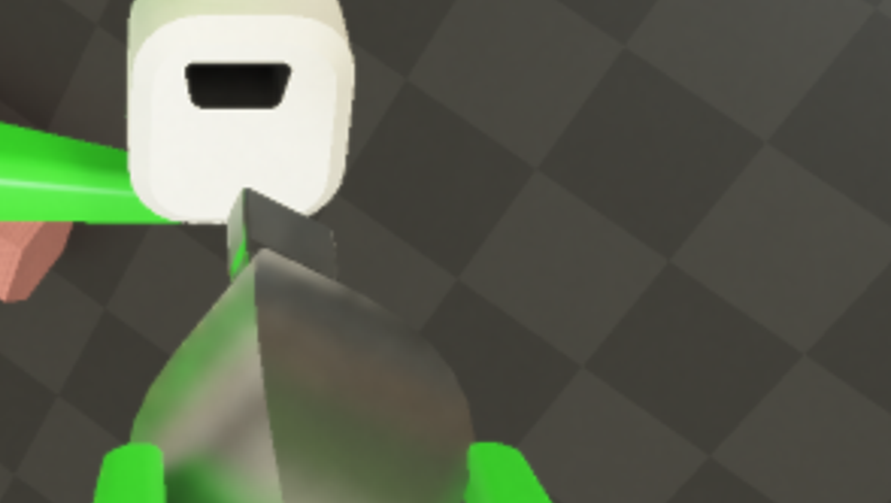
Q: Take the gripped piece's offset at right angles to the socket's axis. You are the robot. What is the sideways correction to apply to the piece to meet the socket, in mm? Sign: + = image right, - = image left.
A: -1.9 mm
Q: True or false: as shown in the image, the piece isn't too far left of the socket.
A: True
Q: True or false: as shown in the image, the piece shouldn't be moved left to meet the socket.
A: False
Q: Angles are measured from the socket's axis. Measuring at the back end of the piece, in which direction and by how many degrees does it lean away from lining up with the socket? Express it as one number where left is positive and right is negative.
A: +2°
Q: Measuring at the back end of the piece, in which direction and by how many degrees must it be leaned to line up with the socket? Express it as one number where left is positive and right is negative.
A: -2°
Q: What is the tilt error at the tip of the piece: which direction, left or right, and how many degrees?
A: Right, 2°
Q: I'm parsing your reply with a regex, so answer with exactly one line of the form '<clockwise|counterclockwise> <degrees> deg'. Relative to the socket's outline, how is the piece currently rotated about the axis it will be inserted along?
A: clockwise 30 deg
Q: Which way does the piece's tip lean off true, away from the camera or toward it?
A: Toward
